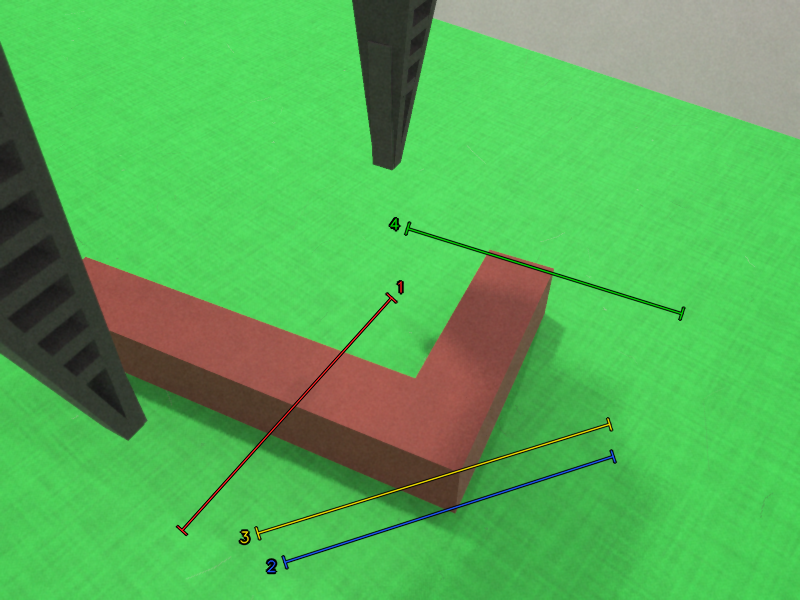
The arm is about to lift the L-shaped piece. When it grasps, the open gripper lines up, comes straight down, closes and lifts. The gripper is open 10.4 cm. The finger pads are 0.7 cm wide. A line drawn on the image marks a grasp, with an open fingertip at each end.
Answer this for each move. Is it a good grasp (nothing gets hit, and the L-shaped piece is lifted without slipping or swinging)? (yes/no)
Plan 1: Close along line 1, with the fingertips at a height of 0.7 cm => yes
